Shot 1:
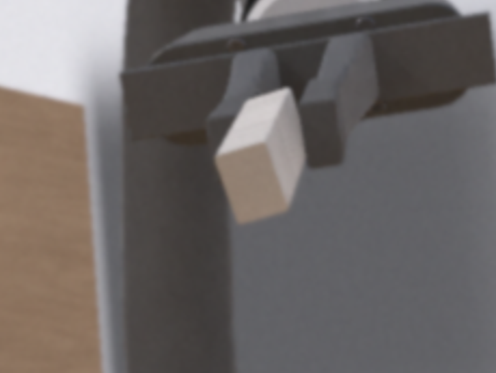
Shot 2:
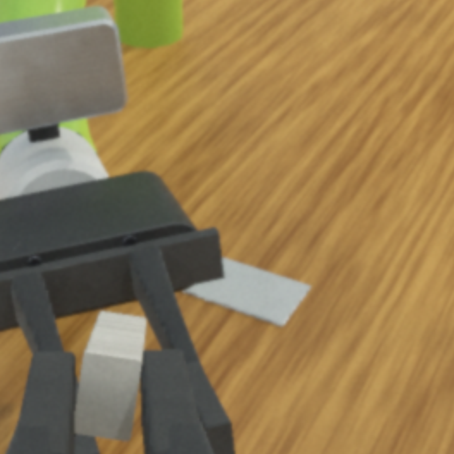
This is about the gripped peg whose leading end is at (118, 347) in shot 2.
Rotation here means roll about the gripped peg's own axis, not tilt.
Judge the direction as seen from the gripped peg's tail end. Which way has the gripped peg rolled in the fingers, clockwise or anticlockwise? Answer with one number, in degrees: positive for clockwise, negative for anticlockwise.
9

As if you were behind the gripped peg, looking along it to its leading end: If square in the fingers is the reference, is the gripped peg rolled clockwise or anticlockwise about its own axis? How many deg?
Clockwise, 9°

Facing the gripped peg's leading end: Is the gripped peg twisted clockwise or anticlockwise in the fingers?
Anticlockwise

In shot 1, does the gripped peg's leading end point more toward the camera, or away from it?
Toward

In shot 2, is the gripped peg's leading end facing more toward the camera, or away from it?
Away
